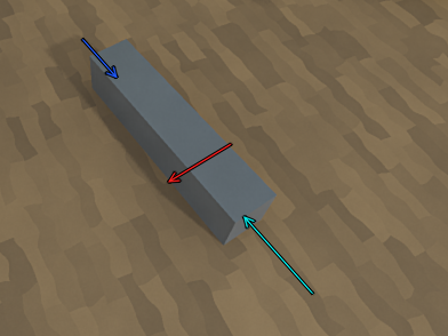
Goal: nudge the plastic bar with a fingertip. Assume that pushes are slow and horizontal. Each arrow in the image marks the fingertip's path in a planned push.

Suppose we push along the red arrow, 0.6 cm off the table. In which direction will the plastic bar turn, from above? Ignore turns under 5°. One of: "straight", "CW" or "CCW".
CW
